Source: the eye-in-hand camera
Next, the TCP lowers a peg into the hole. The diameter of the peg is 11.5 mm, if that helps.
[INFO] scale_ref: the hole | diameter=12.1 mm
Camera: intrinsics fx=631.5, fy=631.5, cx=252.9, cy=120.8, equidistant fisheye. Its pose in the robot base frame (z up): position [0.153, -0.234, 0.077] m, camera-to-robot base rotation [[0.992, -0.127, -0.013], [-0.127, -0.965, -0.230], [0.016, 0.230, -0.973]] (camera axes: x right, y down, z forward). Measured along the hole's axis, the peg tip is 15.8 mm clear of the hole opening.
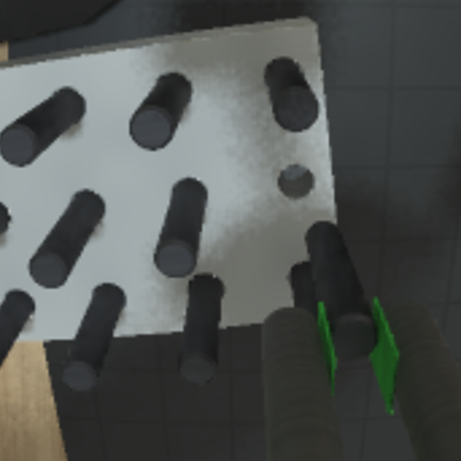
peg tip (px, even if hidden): (323, 236)
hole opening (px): (295, 182)
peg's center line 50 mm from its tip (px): (341, 300)
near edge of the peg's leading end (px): (319, 223)
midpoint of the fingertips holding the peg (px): (346, 329)
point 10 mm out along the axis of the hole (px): (298, 192)
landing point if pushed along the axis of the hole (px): (317, 218)
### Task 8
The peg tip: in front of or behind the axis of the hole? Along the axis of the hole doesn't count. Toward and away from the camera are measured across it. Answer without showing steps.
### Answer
behind
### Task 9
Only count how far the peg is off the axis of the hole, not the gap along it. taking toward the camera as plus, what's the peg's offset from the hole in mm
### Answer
-14.5 mm
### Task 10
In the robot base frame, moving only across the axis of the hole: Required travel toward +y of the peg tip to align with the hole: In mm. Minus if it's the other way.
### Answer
13.7
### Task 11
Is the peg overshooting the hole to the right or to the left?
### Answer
right
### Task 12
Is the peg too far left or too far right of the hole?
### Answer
right
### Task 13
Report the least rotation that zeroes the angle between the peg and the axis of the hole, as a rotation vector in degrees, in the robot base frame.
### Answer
[6, 1, 0]
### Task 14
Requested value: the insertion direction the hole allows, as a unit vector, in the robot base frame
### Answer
[0.00, 0.00, -1.00]
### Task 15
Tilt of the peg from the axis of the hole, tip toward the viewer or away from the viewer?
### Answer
away
